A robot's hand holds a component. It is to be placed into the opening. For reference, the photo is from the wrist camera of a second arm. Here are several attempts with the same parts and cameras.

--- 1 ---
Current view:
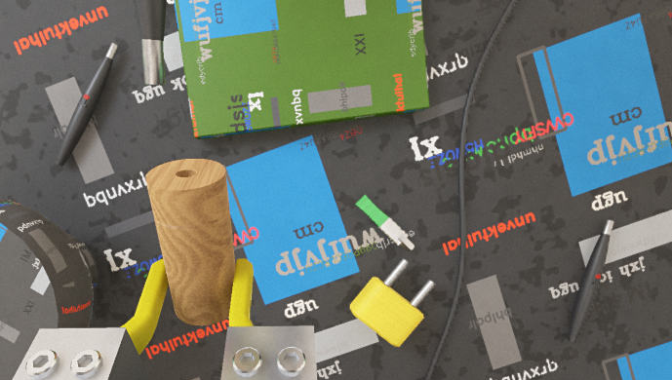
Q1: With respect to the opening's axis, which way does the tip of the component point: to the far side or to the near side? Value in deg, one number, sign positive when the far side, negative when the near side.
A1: -8
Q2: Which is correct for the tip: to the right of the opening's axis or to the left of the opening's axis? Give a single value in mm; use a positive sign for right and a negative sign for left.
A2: -3.1
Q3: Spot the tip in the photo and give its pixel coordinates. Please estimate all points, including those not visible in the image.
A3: (154, 84)
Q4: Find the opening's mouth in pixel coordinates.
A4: (186, 173)
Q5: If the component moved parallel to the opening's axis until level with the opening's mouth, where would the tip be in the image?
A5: (171, 176)

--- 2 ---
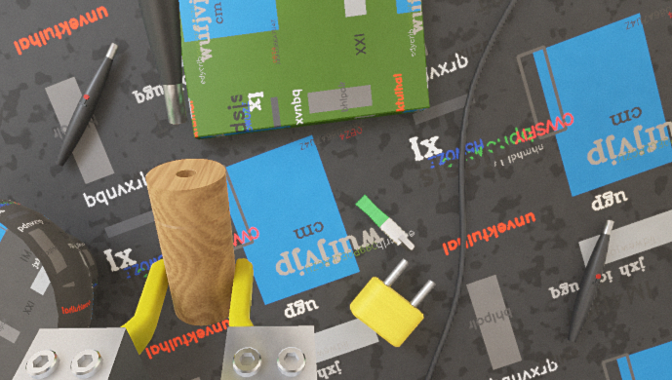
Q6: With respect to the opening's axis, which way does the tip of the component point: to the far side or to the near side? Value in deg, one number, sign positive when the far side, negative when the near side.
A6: 0
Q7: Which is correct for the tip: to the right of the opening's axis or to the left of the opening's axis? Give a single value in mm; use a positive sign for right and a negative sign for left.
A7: 0.0
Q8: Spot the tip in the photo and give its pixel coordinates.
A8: (178, 121)
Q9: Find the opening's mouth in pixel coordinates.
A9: (186, 173)
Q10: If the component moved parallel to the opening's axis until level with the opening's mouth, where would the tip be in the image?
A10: (186, 173)

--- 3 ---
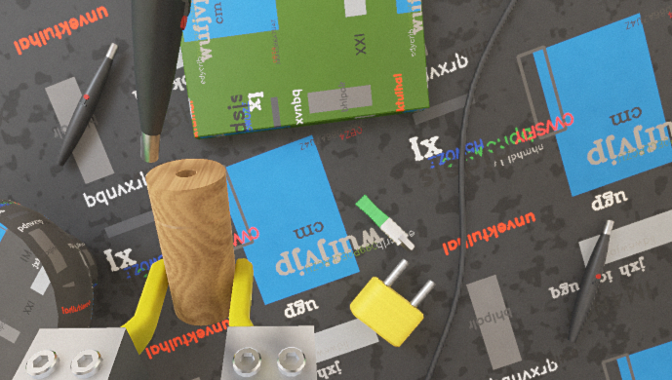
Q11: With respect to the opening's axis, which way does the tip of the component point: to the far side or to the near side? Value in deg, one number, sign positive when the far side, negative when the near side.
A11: 24
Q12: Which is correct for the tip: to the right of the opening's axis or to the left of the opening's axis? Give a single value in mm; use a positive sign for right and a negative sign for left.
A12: -6.9
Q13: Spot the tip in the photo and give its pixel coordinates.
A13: (149, 156)
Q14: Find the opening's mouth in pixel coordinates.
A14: (186, 173)
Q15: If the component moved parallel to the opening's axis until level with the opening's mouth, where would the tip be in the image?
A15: (152, 172)

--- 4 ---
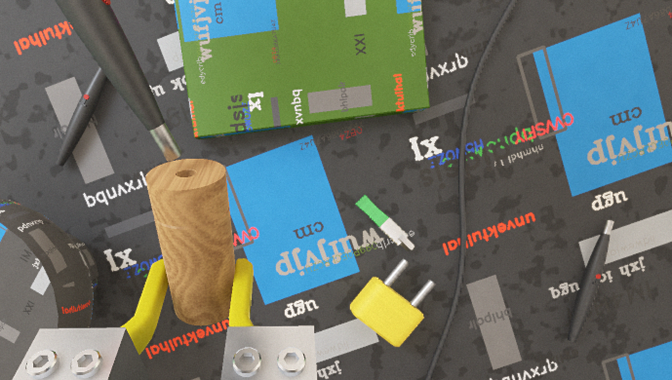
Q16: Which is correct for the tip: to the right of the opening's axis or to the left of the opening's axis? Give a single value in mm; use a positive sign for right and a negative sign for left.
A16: -1.9
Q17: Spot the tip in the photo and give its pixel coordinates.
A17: (174, 157)
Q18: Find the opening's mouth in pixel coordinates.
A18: (186, 173)
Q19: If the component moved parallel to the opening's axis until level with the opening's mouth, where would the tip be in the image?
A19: (176, 168)

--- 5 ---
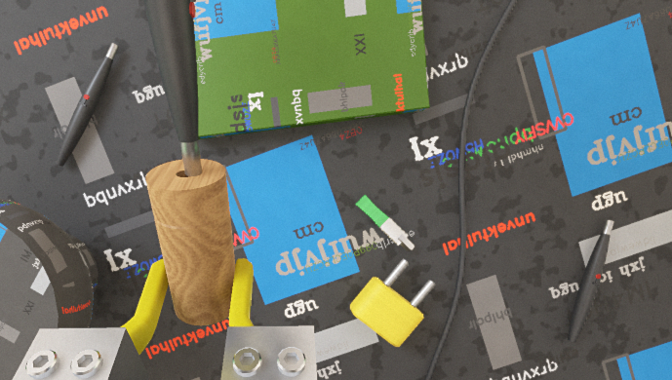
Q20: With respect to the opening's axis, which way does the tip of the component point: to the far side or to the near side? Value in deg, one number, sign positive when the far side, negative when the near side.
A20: 0
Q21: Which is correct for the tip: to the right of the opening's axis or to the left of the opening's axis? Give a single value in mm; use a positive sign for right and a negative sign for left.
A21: 1.6
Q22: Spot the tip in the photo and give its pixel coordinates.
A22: (193, 173)
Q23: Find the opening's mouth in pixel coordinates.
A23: (186, 173)
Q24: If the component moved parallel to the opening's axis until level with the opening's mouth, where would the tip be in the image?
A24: (193, 173)

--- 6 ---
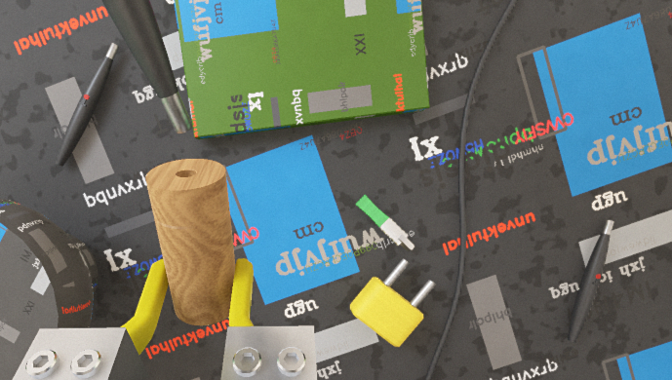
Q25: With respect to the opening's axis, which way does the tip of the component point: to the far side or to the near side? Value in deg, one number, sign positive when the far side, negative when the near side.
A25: 3
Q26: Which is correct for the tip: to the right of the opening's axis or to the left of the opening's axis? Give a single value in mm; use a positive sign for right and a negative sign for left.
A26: 1.0
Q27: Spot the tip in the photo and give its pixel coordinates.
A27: (184, 129)
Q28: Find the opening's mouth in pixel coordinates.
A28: (186, 173)
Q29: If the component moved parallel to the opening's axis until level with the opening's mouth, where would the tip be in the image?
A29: (191, 173)

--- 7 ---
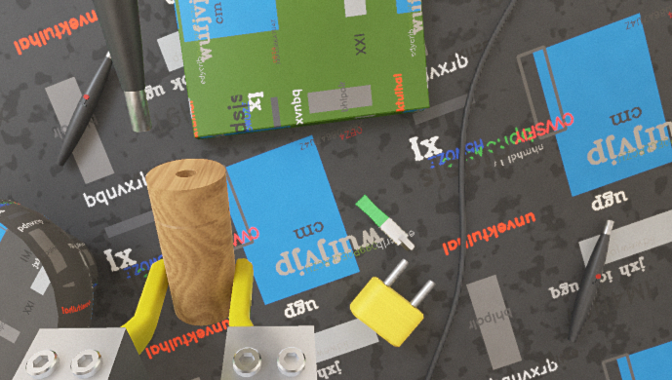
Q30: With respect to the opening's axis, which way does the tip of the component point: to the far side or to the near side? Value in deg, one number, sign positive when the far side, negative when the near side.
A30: 0
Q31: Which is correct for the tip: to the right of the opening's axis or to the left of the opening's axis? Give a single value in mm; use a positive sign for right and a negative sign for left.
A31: -7.0
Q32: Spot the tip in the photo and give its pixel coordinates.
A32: (142, 129)
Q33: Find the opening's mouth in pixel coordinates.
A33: (186, 173)
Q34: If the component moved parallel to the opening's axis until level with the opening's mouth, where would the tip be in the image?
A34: (153, 180)

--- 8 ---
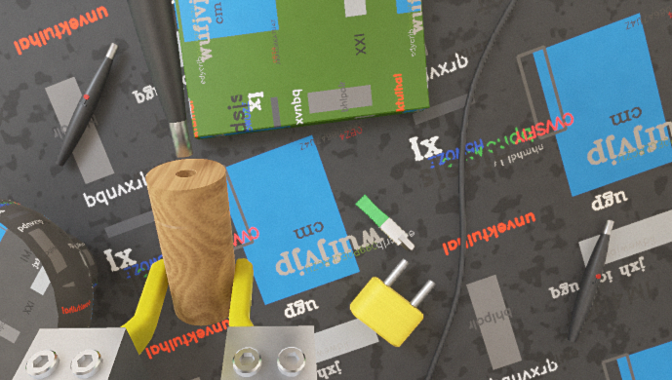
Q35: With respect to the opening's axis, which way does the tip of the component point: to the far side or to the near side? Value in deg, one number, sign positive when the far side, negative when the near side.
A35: -6
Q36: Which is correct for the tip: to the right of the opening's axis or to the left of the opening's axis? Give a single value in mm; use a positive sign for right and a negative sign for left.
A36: 0.3
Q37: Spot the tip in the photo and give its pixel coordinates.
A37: (185, 155)
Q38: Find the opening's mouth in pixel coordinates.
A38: (186, 173)
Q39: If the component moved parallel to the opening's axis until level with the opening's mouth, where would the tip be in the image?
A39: (187, 167)
